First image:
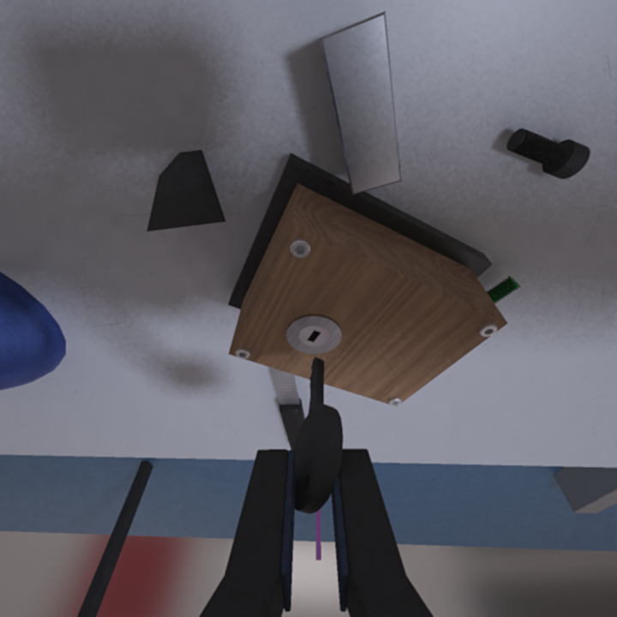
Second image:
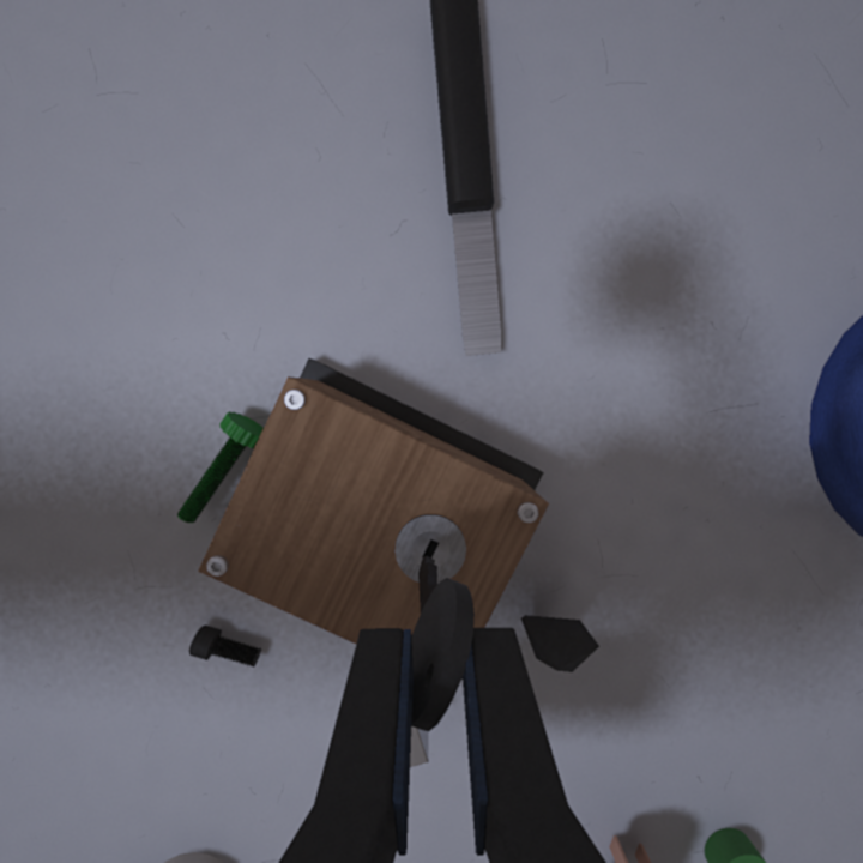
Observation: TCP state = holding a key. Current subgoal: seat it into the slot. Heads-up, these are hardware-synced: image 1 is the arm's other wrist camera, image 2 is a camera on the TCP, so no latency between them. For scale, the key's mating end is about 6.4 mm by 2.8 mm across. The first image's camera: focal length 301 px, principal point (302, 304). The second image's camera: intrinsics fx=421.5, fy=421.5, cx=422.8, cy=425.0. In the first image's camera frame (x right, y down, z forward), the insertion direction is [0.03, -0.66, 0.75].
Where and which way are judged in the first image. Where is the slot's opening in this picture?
(313, 336)
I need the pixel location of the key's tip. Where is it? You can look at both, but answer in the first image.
(317, 359)
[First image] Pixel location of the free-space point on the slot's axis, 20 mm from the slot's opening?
(313, 376)
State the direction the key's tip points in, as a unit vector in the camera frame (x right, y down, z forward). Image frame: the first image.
[0.07, -0.58, 0.81]
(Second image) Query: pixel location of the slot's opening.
(430, 549)
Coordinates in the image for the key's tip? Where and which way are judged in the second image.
(426, 560)
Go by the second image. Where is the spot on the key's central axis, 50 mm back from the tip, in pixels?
(439, 695)
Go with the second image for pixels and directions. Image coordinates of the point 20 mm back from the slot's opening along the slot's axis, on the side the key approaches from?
(432, 576)
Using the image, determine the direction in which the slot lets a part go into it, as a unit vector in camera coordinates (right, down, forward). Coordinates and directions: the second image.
[-0.01, -0.08, 1.00]
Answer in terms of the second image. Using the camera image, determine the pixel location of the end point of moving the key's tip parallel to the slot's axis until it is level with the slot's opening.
(426, 546)
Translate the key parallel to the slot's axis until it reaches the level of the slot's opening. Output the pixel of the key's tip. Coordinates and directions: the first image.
(317, 338)
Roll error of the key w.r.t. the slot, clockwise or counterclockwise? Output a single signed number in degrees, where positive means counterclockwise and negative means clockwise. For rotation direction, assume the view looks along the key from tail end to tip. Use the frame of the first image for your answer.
1
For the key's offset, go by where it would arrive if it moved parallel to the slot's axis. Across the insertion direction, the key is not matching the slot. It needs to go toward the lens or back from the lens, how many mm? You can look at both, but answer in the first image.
Toward the lens, 1.1 mm.
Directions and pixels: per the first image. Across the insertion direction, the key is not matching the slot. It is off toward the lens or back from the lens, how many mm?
Back from the lens, 1.1 mm.
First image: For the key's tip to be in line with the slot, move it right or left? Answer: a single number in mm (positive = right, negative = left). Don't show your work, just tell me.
-1.4
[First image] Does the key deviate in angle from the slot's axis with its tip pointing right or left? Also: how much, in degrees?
right, 2°
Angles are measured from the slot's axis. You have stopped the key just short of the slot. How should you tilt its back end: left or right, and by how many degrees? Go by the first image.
Right, 2°
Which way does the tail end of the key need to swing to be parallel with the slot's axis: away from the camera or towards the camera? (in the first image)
away
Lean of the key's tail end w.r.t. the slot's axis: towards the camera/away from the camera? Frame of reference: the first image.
towards
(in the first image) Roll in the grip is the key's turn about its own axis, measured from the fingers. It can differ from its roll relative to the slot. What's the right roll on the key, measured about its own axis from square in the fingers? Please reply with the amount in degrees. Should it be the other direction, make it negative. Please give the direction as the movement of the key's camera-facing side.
26
